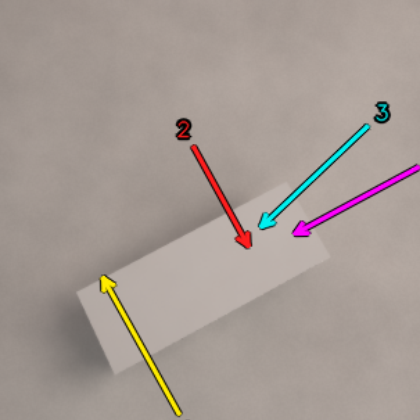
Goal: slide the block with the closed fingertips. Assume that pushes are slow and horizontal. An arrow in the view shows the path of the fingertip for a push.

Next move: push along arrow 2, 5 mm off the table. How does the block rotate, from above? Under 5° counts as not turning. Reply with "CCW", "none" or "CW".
CW
